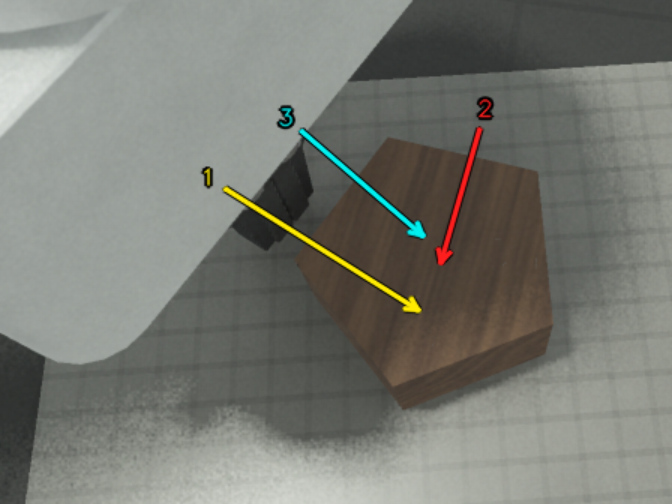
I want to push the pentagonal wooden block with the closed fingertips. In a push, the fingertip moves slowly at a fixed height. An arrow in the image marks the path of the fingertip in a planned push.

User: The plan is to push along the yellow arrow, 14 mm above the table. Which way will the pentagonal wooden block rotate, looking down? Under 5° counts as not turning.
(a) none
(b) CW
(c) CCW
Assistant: c

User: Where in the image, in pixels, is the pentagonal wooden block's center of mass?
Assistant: (435, 271)

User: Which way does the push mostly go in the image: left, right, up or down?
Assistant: right

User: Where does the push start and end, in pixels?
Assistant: From (225, 189) to (418, 310)
